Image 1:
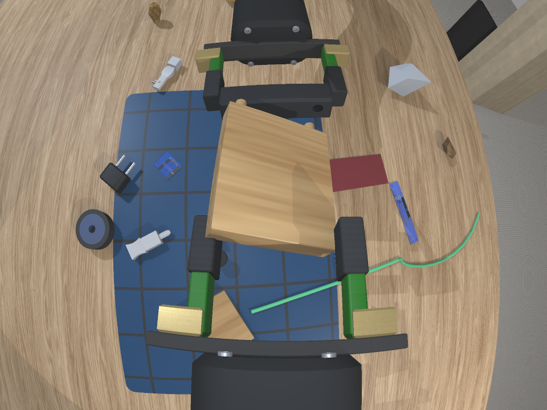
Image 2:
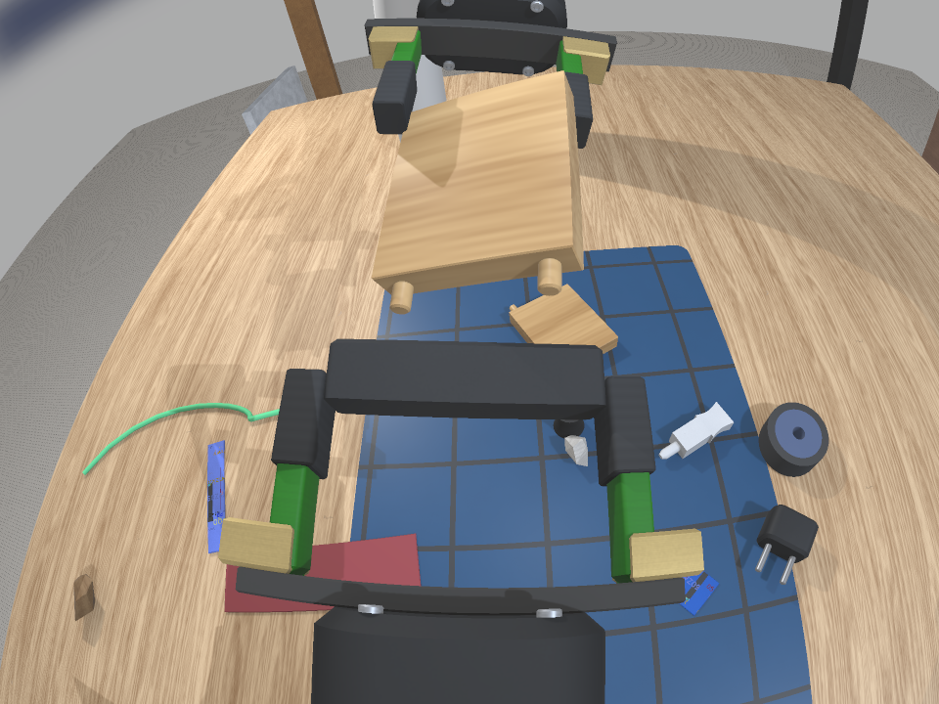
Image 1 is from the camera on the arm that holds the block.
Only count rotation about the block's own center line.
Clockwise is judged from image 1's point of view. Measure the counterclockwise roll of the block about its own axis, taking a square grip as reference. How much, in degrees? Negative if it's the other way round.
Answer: -25
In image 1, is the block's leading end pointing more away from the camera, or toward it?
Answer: away
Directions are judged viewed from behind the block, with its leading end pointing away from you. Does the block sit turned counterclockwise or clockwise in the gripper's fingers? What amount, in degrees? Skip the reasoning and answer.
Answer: clockwise, 25 degrees
